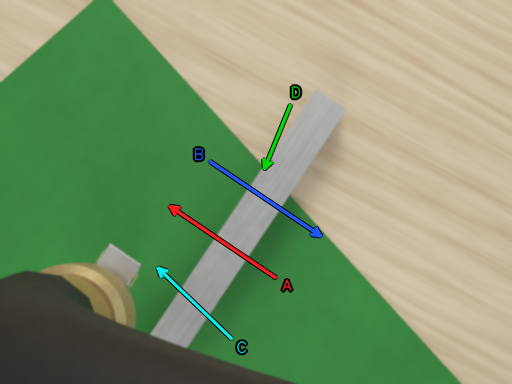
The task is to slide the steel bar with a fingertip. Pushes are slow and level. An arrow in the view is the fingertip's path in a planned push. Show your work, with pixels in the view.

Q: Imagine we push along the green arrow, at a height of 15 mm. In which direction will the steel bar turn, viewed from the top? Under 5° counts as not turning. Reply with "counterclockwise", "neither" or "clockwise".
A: Center of mass: (234, 244)
Path: (290, 105) to (264, 168)
The line of the push goes through the center of mass.
That leaves almost no lever to turn it.
Answer: neither
